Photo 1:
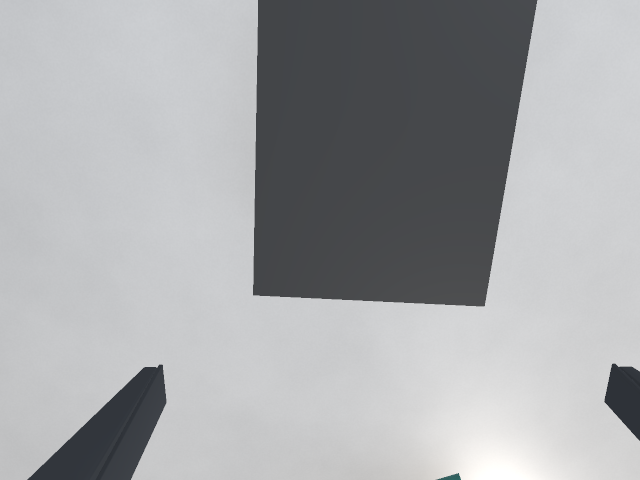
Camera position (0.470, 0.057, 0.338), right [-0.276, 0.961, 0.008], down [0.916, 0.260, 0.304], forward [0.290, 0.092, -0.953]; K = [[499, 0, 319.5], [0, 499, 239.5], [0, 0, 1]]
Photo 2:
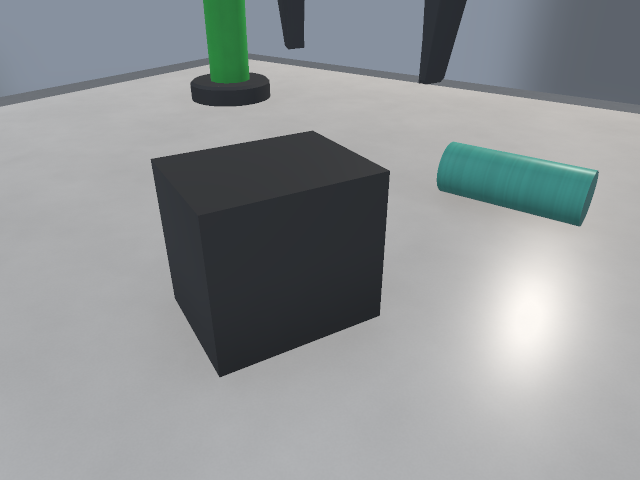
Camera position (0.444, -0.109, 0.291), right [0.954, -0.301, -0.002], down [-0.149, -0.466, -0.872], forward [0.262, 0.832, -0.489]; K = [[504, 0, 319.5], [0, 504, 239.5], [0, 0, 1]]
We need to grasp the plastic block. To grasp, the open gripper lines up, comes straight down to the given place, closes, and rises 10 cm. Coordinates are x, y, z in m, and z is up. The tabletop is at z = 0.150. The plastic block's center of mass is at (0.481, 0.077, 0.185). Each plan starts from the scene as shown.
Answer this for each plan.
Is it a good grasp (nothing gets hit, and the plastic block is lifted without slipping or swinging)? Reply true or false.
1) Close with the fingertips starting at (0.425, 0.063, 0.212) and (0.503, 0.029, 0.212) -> false
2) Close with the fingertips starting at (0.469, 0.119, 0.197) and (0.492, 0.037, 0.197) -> true
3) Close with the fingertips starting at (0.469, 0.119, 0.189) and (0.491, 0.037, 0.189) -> true
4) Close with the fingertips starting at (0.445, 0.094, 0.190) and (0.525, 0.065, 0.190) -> false
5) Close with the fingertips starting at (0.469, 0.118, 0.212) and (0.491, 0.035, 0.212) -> true
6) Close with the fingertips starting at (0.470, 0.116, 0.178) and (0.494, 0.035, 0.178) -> true
